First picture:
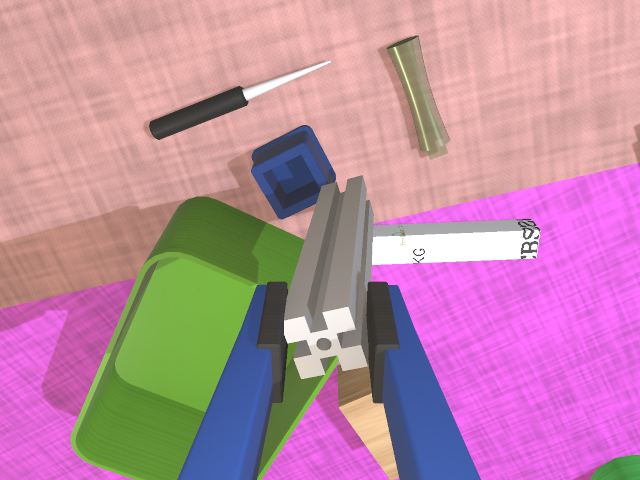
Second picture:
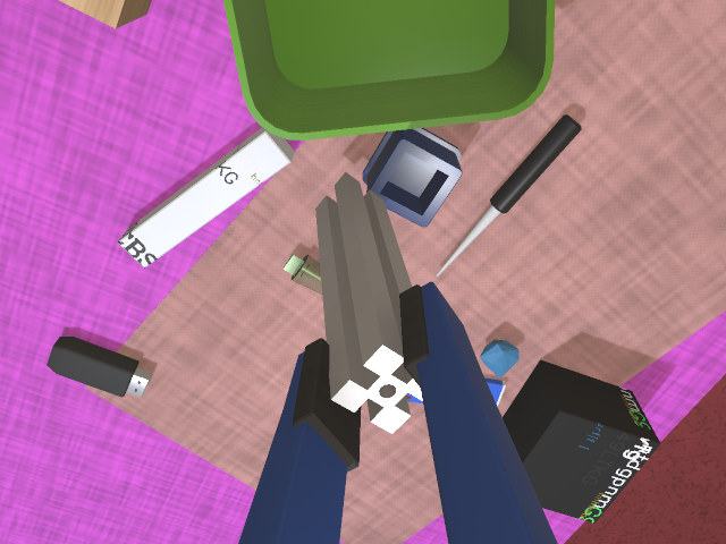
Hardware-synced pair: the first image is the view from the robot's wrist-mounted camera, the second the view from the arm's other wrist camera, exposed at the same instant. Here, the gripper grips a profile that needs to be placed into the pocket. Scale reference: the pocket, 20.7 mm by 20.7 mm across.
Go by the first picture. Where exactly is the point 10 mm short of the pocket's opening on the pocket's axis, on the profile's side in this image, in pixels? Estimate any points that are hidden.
(291, 190)
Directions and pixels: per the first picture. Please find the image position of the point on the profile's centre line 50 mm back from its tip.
(340, 242)
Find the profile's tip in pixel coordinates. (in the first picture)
(347, 199)
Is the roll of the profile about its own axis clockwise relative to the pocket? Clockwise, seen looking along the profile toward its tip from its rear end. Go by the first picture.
Yes
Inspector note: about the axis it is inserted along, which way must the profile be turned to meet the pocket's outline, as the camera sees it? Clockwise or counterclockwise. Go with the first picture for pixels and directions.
counterclockwise
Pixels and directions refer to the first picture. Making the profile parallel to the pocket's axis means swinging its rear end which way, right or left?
Right
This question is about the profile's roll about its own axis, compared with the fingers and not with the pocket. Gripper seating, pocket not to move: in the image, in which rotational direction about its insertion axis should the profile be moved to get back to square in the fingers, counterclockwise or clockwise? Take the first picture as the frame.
Clockwise
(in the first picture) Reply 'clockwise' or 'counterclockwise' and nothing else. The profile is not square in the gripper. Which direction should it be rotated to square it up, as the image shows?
clockwise
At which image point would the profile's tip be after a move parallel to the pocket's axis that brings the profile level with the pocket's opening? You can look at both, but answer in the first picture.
(347, 198)
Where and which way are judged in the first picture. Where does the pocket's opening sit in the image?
(292, 182)
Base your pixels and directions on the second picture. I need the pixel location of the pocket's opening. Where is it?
(414, 184)
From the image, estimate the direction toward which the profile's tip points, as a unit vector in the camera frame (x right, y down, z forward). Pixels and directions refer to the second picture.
[-0.11, -0.46, 0.88]
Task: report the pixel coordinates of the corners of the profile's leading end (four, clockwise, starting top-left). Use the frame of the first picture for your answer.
(321, 185), (362, 175), (373, 213), (333, 223)
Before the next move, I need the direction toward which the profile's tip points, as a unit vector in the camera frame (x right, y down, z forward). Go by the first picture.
[0.10, -0.40, 0.91]
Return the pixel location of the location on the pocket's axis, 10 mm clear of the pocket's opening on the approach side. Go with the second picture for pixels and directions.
(415, 194)
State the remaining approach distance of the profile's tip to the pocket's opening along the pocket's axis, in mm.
2 mm
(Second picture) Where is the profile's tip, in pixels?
(349, 203)
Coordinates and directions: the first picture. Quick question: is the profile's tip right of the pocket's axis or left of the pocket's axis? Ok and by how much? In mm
Right, 27 mm
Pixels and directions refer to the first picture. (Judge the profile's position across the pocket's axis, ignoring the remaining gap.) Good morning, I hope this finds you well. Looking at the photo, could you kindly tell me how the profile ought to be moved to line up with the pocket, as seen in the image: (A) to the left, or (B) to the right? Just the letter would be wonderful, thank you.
A
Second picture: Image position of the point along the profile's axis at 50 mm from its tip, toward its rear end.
(360, 259)
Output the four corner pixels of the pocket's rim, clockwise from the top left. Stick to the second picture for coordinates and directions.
(405, 151), (449, 175), (422, 216), (379, 193)
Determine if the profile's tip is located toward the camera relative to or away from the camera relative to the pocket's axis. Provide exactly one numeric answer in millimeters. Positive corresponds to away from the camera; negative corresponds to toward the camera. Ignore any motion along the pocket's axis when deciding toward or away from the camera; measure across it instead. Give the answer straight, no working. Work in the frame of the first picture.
8
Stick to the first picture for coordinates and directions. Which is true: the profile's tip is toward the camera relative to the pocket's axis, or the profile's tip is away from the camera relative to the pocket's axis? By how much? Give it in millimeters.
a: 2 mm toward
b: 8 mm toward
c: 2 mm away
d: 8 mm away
d
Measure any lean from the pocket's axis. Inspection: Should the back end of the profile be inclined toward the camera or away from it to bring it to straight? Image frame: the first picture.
The back end should be inclined 2.6° away from the camera.
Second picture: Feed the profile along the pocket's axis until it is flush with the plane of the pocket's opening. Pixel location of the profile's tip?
(349, 202)
